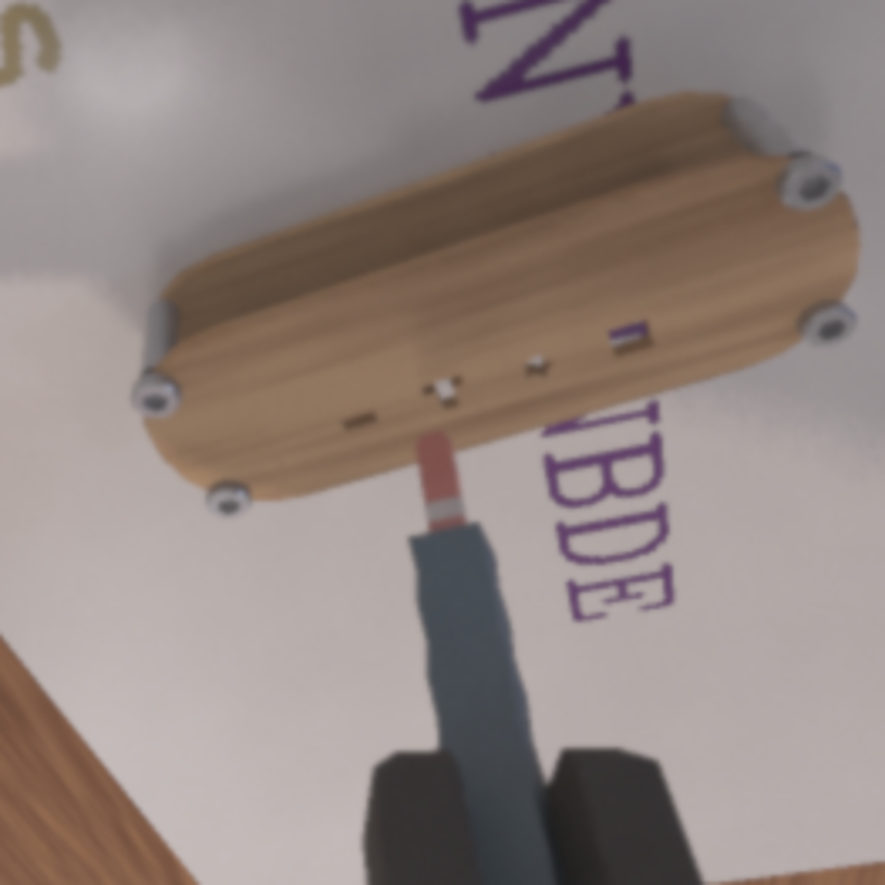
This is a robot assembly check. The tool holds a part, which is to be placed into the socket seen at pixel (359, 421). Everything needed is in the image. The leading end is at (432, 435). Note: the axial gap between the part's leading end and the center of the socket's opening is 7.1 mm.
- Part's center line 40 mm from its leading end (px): (498, 805)
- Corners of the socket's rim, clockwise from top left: (340, 421), (373, 411), (378, 421), (345, 431)
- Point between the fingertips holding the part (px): (497, 778)
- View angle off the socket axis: 50°
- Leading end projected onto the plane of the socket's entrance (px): (421, 392)
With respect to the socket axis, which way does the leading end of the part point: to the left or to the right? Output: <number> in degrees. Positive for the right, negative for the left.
3
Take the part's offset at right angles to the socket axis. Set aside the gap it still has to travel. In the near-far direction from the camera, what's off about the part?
It's too near the camera.
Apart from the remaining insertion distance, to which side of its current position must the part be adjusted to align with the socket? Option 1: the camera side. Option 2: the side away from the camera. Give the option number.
2
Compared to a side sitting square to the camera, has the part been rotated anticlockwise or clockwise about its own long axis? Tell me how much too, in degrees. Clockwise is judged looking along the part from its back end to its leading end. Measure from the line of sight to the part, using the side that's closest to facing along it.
Hard to tell from this view: probably between 4° anticlockwise and 39° anticlockwise. A closer look or another angle would help.
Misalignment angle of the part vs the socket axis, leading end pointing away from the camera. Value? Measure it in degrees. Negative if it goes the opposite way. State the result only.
-2
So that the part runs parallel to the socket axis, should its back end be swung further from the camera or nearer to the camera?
Nearer
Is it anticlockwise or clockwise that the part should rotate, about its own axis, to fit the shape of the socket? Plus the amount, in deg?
Hard to tell from this view: probably between 22° clockwise and 14° anticlockwise. I'd look again from closer, or from another side.
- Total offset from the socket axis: 9.7 mm
